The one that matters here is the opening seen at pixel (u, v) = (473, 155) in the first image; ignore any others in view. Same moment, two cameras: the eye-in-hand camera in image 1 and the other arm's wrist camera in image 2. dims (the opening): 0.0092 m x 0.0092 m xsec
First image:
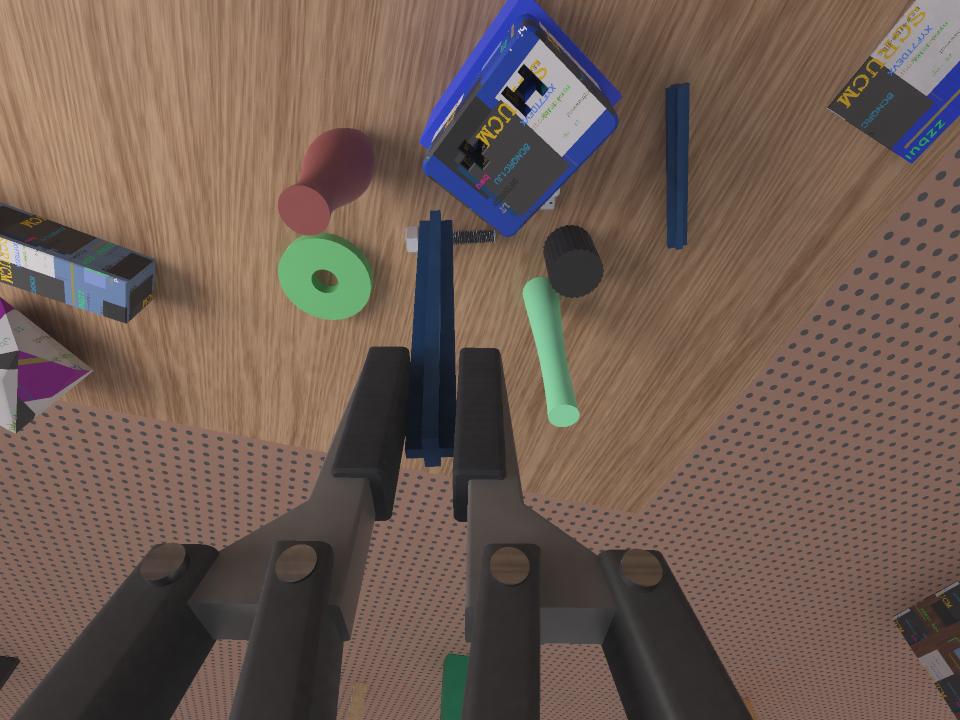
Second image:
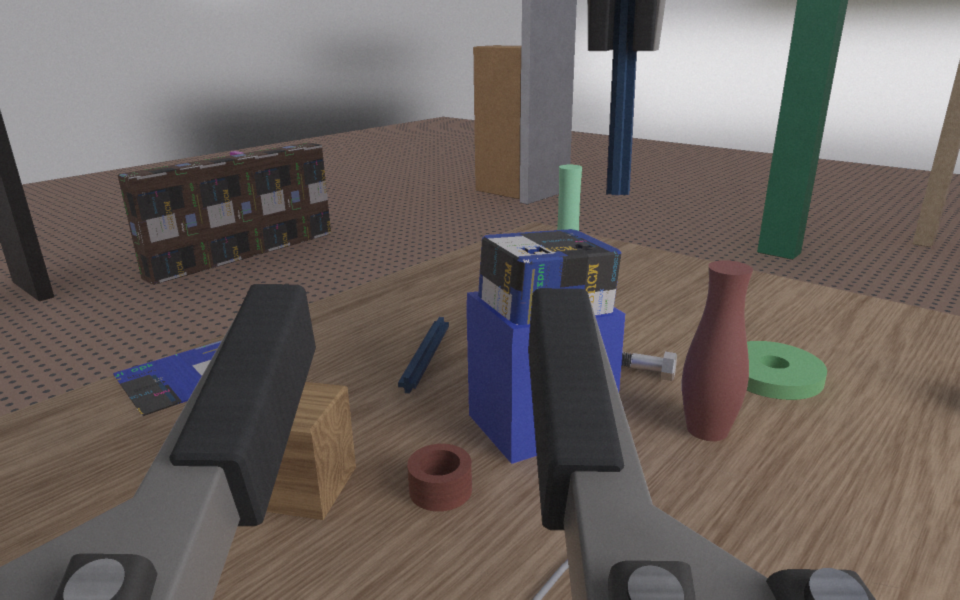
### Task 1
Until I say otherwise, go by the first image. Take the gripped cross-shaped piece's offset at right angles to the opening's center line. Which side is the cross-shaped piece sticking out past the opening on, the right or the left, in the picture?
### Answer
left
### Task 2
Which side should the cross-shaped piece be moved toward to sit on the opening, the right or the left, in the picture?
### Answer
right
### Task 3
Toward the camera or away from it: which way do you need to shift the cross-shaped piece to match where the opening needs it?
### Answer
Toward
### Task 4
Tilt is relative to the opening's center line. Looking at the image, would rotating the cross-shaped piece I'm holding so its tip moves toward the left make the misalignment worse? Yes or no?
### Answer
Yes
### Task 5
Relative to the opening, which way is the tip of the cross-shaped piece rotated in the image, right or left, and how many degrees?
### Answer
Left, 8 degrees
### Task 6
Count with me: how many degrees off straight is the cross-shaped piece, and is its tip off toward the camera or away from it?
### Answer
4 degrees, toward the camera.
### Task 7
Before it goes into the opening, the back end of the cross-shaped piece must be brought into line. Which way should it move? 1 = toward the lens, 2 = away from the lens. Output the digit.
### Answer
1
